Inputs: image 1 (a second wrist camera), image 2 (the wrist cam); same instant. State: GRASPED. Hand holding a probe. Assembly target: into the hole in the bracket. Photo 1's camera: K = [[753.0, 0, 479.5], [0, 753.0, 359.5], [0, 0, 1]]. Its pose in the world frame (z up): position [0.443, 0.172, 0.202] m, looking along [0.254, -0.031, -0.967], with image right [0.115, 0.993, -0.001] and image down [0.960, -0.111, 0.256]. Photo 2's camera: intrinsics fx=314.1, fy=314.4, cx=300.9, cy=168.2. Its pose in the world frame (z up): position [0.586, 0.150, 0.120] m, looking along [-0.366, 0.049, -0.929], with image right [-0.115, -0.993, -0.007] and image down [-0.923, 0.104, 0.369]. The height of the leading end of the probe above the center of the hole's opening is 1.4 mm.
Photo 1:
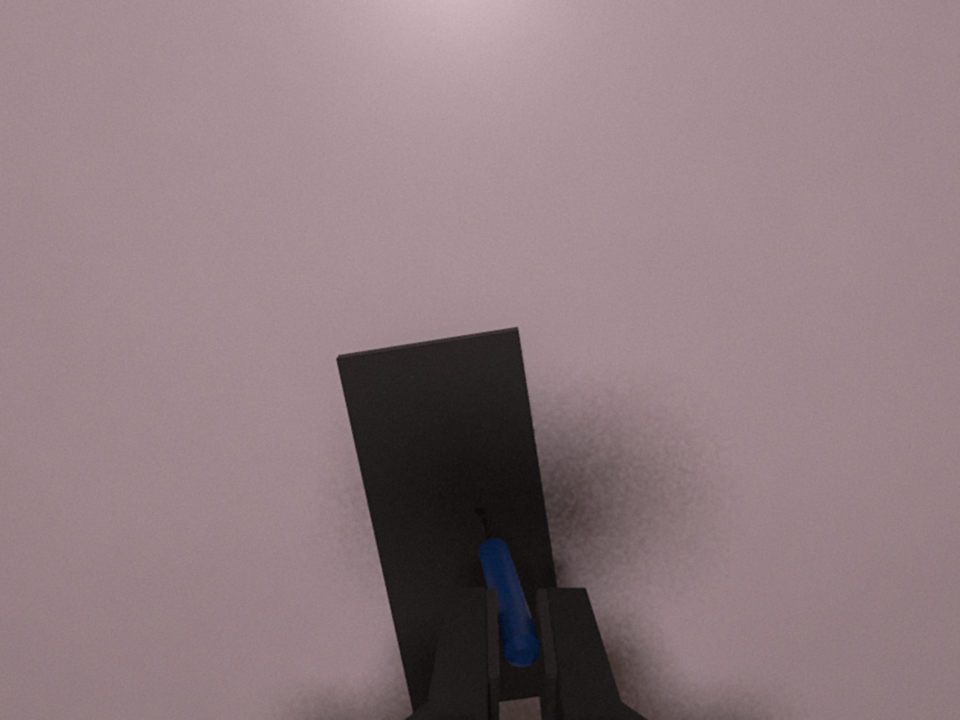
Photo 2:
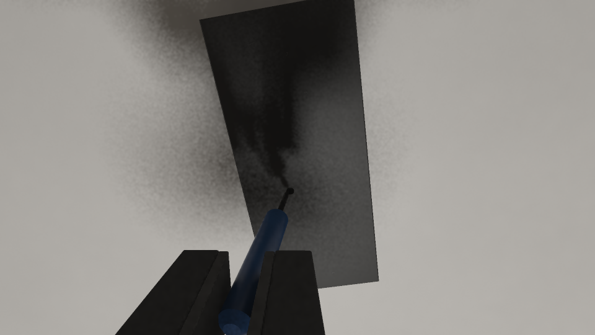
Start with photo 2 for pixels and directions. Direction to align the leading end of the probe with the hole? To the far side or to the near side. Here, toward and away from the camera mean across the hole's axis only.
far side
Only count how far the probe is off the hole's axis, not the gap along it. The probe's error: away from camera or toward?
Toward the camera.
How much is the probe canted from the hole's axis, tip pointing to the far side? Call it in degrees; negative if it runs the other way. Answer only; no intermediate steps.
-1
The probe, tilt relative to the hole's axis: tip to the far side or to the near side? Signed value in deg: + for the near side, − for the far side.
+1
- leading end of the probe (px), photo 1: (482, 515)
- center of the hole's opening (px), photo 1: (479, 510)
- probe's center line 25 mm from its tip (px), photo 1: (496, 561)
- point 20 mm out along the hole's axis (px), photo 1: (479, 546)
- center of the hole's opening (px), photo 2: (290, 191)
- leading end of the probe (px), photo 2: (287, 191)
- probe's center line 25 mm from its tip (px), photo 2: (273, 227)
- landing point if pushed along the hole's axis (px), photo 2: (288, 189)
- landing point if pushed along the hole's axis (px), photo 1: (482, 512)
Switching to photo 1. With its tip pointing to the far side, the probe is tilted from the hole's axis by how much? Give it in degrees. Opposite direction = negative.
0
